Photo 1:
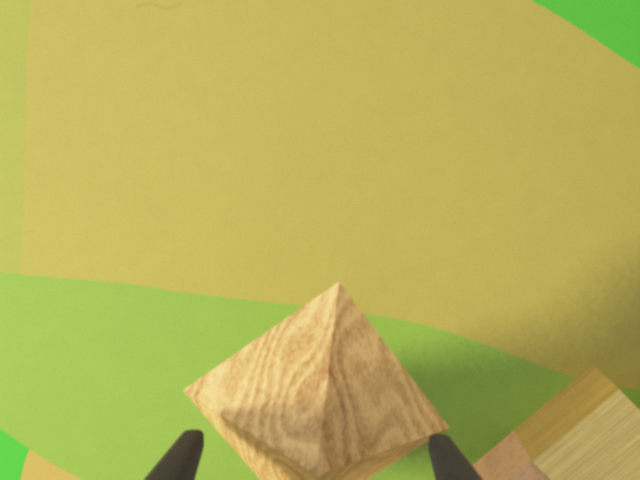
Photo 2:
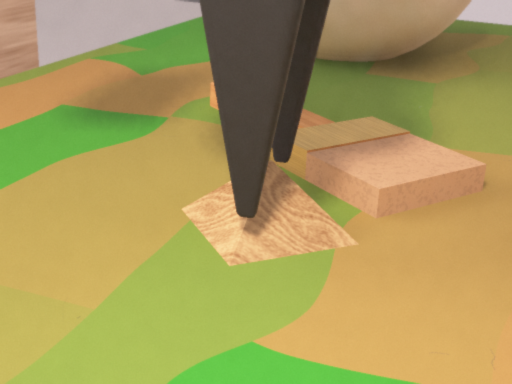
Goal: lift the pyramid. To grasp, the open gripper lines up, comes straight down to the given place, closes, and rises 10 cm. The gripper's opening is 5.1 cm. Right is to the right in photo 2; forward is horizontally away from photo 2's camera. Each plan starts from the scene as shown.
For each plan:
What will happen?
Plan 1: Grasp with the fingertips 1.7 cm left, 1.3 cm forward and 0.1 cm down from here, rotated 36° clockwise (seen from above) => The fingers miss it, and close on air.
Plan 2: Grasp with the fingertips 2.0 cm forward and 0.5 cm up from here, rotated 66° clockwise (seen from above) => The fingers miss it, and close on air.
